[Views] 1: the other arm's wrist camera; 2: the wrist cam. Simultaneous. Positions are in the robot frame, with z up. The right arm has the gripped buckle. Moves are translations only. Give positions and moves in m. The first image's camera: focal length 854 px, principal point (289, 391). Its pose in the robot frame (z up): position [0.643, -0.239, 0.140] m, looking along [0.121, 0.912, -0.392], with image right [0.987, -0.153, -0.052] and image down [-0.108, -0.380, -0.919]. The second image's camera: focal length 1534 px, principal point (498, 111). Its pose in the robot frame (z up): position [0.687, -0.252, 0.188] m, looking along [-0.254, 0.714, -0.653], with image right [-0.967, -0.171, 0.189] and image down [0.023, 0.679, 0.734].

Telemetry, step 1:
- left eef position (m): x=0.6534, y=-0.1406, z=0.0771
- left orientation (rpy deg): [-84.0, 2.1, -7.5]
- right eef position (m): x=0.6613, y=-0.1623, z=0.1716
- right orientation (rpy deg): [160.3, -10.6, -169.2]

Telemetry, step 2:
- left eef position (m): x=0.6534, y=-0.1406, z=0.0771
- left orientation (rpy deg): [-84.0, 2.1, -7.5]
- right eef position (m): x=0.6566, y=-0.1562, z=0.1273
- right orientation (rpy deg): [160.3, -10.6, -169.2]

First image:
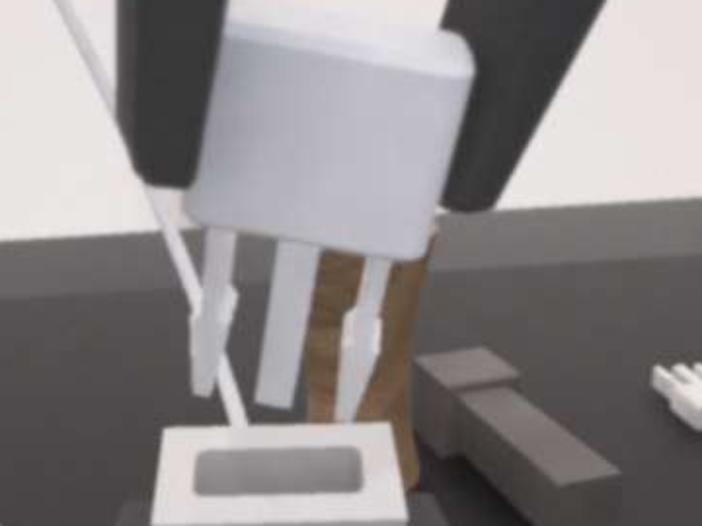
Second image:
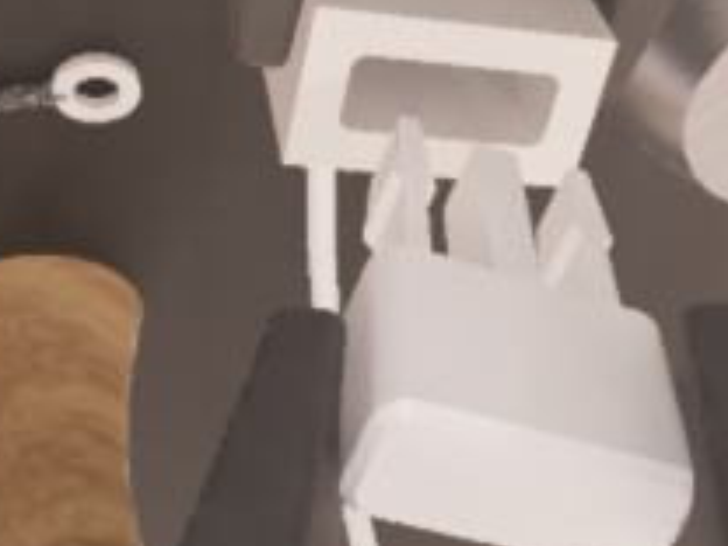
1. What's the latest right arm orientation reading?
[160.3, -10.6, -169.2]
